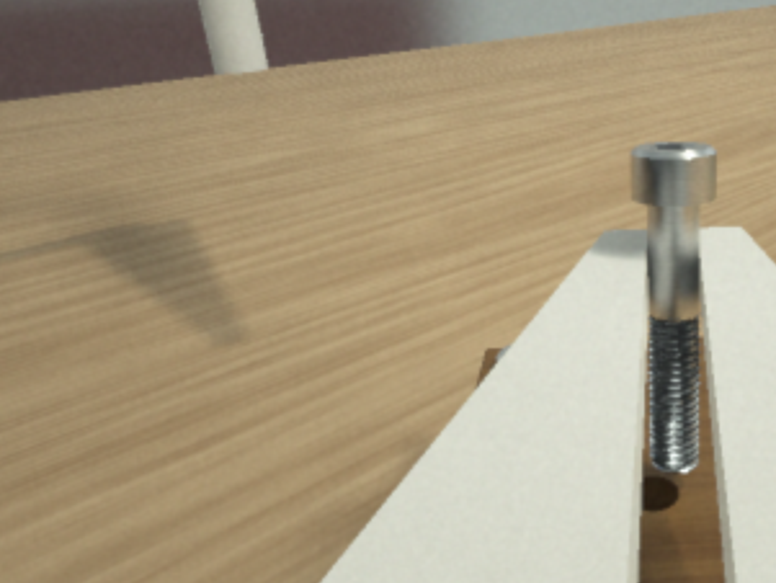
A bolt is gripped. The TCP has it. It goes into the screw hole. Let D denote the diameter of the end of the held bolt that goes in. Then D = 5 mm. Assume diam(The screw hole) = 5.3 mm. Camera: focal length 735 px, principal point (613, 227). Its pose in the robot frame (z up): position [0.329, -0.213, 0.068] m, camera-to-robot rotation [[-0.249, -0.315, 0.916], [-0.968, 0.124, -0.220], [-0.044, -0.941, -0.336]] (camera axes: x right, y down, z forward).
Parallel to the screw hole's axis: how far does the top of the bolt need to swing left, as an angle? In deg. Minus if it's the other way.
0.8
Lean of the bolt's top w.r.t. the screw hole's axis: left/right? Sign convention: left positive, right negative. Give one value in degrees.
-0.8
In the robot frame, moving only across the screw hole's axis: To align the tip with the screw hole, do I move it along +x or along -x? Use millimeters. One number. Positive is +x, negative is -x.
-0.6
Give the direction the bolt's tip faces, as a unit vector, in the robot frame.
[-0.09, 0.04, -0.99]
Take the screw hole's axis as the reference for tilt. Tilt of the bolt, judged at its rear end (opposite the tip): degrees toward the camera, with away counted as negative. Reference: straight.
-5.7°
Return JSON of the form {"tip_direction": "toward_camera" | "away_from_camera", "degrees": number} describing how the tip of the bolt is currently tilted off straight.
{"tip_direction": "toward_camera", "degrees": 5.7}
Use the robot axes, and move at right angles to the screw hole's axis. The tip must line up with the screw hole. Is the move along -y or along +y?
+y
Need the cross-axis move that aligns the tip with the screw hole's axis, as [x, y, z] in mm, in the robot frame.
[-0.6, 2.5, 0.0]
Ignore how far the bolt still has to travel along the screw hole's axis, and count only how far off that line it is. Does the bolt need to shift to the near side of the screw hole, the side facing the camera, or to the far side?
near
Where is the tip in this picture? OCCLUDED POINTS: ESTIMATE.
(674, 461)
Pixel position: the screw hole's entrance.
(653, 493)
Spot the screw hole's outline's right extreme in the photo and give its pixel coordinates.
(679, 493)
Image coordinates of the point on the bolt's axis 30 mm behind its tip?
(673, 163)
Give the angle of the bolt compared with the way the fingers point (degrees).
98.8°
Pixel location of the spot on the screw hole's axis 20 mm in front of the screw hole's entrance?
(647, 311)
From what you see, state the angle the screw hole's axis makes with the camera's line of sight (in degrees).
50.4°
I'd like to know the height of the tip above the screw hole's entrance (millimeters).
2.8 mm
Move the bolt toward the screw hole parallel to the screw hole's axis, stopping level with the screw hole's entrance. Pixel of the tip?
(674, 483)
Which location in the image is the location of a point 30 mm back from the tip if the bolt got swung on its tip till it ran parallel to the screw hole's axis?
(668, 170)
